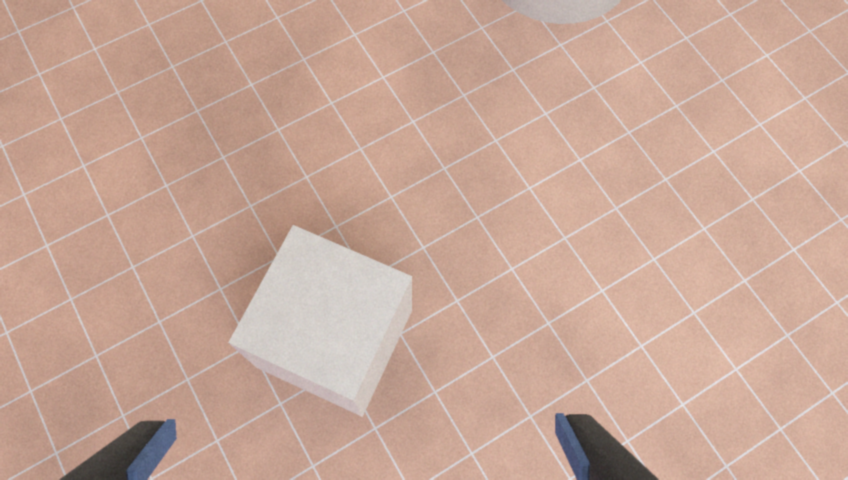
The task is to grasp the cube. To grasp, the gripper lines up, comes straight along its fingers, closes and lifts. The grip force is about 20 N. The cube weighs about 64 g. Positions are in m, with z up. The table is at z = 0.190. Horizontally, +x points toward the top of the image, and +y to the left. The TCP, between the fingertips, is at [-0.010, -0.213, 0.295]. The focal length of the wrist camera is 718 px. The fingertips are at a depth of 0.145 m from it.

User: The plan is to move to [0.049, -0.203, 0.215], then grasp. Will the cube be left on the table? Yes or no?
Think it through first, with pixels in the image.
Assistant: Open fingertips: [239, 269] and [467, 267]
Their height above the table: 0.025 m
Way in: clear.
The fingers overlap it by 0.020 m from their tips.
Width at the pads: 0.046 m
Once gripped, the pads press on it about 15° from head-on.
Weight: about 64 g
Center of mass: [329, 324]
The pads can hold that.
Answer: No

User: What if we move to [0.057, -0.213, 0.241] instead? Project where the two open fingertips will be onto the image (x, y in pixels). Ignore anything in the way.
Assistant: [257, 218] and [507, 216]

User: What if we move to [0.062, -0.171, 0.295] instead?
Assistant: [28, 114] and [354, 112]

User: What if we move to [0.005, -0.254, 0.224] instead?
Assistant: [389, 401] and [639, 397]

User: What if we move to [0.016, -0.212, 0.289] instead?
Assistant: [193, 309] and [536, 305]
